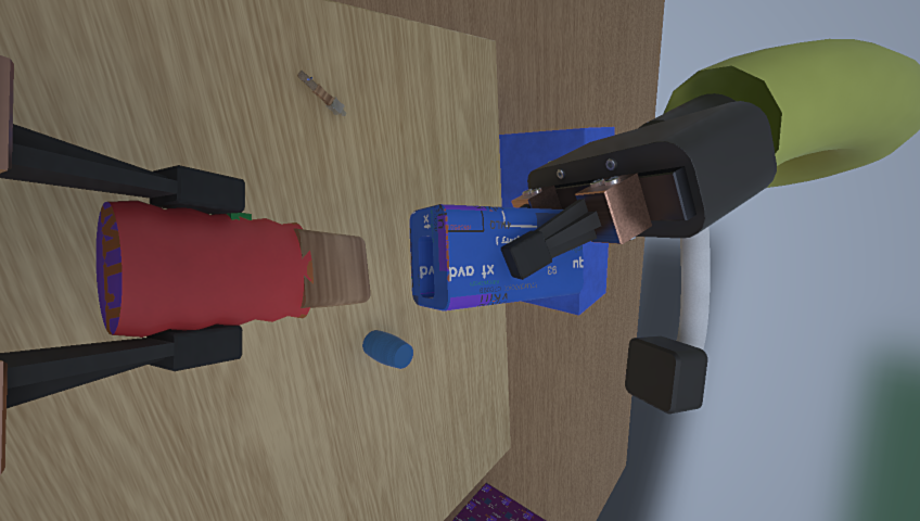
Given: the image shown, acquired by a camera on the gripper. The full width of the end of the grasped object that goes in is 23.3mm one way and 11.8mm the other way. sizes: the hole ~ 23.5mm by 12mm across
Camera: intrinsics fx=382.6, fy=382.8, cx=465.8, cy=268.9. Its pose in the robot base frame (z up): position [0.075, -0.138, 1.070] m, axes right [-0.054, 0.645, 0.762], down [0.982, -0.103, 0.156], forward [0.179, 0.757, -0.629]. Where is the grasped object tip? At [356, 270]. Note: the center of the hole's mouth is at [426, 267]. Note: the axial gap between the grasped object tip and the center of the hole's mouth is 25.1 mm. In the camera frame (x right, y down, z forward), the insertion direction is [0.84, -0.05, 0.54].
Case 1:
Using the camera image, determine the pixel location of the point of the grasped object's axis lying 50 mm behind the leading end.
[204, 268]

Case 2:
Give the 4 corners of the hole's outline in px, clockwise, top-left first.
[417, 236], [432, 235], [434, 299], [420, 296]

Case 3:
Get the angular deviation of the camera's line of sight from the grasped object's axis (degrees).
44 degrees

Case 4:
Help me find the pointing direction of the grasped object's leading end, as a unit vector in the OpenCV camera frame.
[0.47, 0.01, 0.88]

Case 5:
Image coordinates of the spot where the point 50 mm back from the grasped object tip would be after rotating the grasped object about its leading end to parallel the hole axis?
[180, 280]

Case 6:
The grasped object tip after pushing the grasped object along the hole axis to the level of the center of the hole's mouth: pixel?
[420, 267]

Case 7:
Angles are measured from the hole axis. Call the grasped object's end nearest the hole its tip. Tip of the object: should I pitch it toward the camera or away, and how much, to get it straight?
Toward, 29°

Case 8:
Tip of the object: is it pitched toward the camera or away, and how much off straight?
Away, 29°

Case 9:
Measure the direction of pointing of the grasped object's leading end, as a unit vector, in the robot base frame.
[0.15, 0.97, -0.19]

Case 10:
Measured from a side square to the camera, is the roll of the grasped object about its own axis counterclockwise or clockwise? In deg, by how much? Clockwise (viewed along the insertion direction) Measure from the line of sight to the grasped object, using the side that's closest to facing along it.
counterclockwise, 9 degrees

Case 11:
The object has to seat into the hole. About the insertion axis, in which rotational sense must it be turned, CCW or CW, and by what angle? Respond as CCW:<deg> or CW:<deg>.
CW:9

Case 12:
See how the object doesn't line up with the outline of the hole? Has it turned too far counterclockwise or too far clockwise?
counterclockwise

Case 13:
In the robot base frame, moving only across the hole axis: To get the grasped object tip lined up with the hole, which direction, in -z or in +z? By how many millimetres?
+z, 4.9 mm

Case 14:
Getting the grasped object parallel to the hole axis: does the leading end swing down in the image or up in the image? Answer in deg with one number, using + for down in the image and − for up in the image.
-3

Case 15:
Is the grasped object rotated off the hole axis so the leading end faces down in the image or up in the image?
down

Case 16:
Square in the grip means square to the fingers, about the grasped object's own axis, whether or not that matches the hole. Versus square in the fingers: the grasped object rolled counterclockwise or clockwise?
counterclockwise

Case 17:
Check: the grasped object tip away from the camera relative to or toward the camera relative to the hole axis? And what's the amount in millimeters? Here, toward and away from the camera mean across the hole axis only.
away, 5.3 mm

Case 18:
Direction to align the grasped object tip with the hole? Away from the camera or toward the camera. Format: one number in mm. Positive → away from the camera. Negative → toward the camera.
-5.3

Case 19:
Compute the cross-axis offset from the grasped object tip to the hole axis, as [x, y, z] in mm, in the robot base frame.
[-1.0, -1.5, 4.9]

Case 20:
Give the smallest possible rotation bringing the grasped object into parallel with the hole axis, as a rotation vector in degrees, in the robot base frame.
[28, -3, 8]
